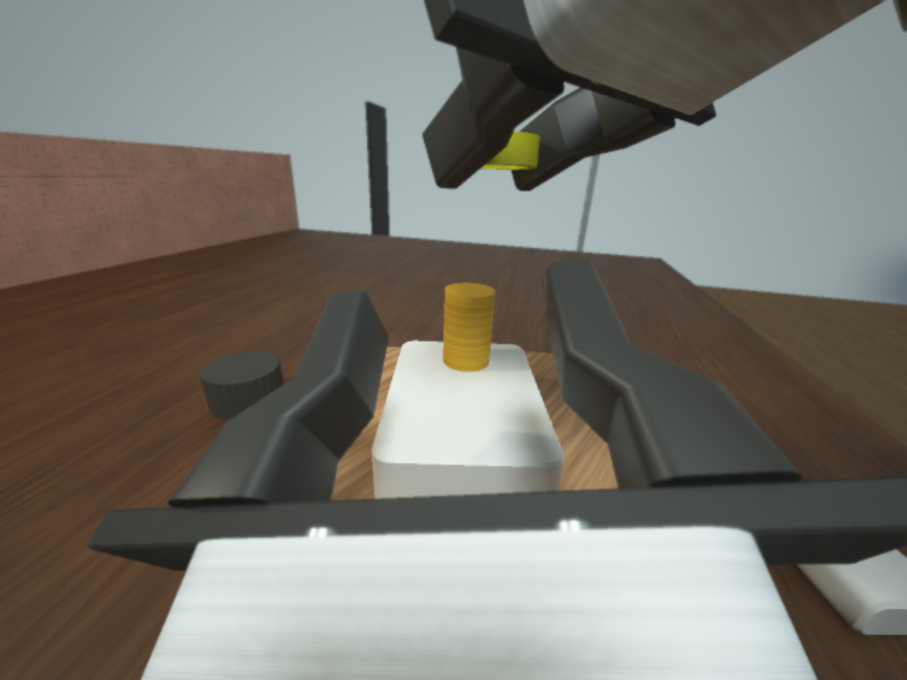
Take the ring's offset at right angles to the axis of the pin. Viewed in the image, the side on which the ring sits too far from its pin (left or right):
Right
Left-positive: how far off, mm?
-6.2 mm
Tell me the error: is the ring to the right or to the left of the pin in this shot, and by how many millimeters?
To the right, 6.2 millimeters
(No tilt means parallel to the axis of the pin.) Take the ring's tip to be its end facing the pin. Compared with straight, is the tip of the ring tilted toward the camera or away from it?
The tip is tilted 3° toward the camera.
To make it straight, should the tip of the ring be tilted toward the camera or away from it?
The tip should be tilted 3° away from the camera.
